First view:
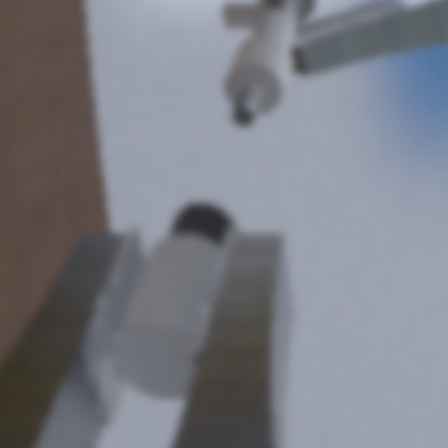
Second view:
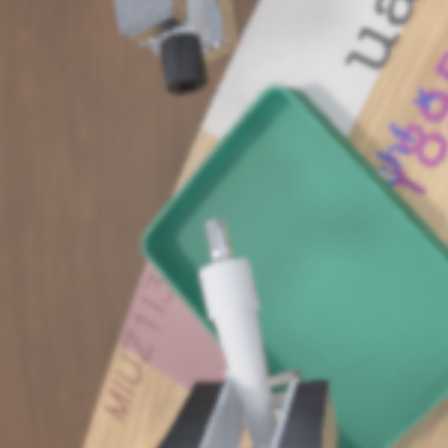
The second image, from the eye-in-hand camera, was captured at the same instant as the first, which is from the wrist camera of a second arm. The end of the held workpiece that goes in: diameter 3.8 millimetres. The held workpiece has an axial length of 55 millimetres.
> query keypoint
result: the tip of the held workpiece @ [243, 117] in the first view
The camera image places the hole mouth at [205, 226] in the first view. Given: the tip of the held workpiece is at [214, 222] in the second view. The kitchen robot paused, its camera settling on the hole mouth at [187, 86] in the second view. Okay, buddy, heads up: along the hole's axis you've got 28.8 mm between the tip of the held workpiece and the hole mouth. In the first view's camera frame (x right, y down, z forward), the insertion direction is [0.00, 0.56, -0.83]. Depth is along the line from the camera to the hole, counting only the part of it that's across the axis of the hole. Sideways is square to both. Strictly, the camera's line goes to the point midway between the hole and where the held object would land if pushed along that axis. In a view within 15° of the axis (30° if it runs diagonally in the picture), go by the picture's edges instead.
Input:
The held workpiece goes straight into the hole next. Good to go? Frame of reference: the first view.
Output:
Yes. It's lined up and straight, so slide it straight in.
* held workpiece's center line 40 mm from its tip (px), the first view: [284, 5]
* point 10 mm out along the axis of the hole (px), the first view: [219, 185]
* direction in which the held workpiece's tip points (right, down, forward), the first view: [0.00, 0.56, -0.83]
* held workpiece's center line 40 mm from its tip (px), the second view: [263, 428]
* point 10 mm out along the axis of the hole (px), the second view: [195, 132]
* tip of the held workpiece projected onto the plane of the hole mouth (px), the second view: [188, 86]
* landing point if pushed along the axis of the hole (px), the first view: [205, 226]
